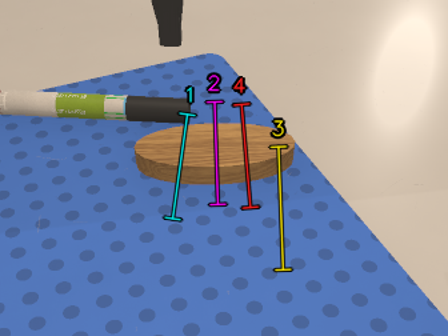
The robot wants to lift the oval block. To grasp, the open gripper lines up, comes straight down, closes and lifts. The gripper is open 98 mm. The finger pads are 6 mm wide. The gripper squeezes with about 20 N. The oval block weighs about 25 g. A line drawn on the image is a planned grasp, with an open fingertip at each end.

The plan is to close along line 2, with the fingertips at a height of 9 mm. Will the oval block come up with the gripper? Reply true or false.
true
